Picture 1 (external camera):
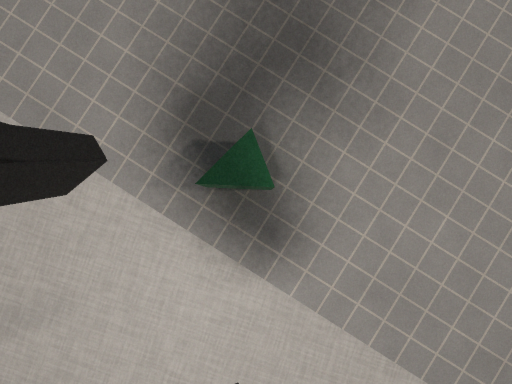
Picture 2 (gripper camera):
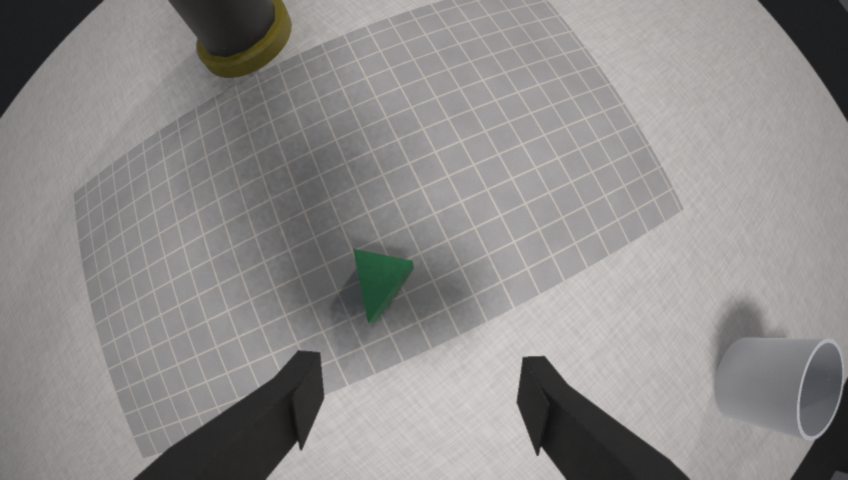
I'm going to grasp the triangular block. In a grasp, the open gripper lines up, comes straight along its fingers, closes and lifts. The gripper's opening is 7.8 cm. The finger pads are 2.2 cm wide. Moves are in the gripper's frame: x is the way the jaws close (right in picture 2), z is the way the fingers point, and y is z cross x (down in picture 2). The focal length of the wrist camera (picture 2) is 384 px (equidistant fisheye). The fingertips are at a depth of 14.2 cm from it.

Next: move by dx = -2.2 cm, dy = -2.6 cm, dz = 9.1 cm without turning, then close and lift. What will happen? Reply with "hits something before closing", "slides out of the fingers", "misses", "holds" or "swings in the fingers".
holds

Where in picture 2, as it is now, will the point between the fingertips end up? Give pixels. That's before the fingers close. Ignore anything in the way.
[386, 261]

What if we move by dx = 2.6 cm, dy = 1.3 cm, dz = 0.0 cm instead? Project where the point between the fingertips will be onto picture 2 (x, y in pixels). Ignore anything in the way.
[483, 408]

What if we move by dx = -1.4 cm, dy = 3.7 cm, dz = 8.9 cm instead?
[399, 358]
